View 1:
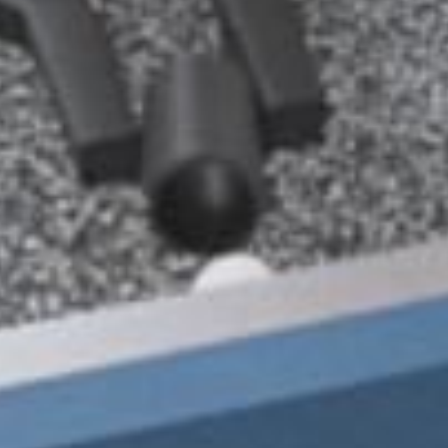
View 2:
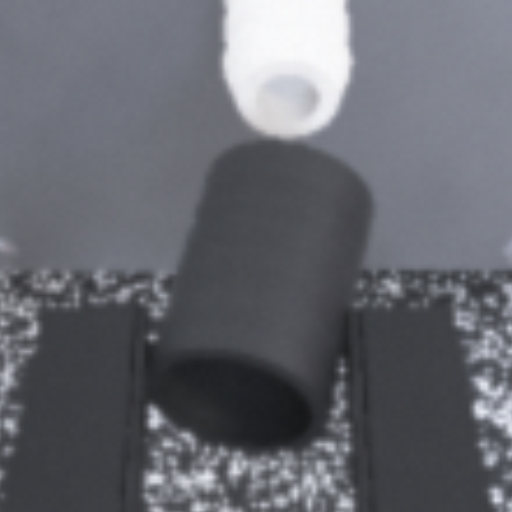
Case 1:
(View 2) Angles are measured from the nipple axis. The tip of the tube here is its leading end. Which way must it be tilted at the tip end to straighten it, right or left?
left

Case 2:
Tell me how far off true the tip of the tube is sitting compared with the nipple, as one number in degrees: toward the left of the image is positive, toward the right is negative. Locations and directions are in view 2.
-13°

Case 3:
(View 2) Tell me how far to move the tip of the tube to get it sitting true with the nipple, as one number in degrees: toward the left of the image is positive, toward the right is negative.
13°

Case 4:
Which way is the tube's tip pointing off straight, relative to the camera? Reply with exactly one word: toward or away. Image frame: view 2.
toward
